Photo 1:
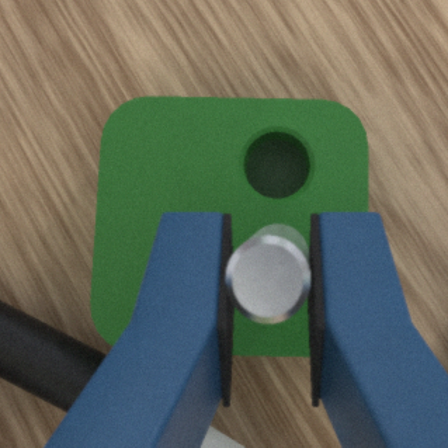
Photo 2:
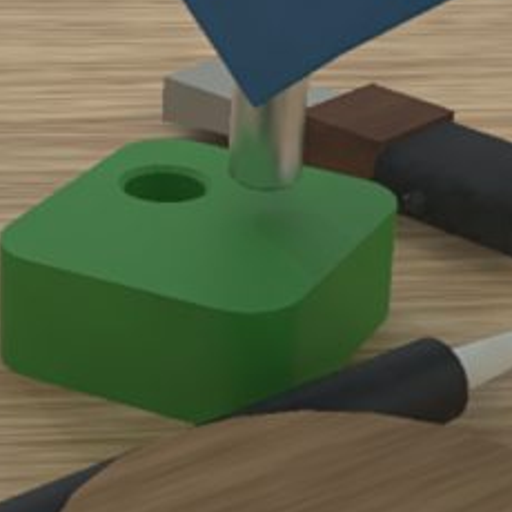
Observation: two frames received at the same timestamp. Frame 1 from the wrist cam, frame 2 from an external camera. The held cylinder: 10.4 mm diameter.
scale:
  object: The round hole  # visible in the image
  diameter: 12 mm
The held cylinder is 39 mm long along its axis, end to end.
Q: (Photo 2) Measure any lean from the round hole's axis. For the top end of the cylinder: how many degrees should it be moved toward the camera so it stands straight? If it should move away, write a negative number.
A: -2.6°
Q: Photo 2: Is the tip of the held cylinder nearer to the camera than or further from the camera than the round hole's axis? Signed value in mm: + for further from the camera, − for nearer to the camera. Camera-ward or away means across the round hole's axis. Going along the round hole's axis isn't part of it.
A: -6.2
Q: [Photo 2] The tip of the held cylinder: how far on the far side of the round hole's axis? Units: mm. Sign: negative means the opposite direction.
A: -6.2
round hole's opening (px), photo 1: x=276, y=164
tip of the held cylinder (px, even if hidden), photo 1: x=278, y=255
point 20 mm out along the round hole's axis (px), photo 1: x=277, y=156
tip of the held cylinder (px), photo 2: x=264, y=177
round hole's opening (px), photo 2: x=165, y=183
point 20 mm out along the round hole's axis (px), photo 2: x=168, y=53
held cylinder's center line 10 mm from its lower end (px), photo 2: x=268, y=113
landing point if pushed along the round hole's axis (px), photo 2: x=263, y=204
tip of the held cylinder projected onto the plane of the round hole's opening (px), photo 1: x=278, y=253
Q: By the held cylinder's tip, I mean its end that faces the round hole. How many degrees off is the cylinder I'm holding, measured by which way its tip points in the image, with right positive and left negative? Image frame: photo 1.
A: 2.1°
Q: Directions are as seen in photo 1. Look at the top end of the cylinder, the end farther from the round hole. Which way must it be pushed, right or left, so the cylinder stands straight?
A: Right
